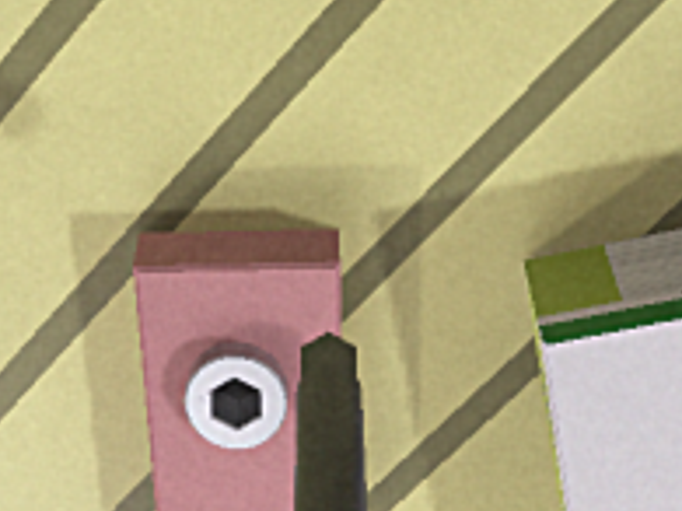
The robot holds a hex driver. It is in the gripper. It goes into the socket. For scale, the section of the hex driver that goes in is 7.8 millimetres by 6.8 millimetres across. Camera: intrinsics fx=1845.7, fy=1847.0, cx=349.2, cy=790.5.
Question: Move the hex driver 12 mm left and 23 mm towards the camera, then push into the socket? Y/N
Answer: No. That move goes the wrong way. Swing the hex driver's tail end 2 degrees away from the camera, pivoting on its tip. Move the hex driver 12 mm left and 23 mm away from the camera. Then guide it straight in.
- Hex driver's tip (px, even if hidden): (328, 360)
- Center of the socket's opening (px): (235, 404)
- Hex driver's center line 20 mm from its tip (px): (329, 428)
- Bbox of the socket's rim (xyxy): [211, 379, 260, 428]
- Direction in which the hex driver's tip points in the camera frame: [-0.01, -0.58, 0.81]
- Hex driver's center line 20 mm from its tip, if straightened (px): (329, 435)
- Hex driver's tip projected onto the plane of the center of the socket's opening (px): (327, 254)
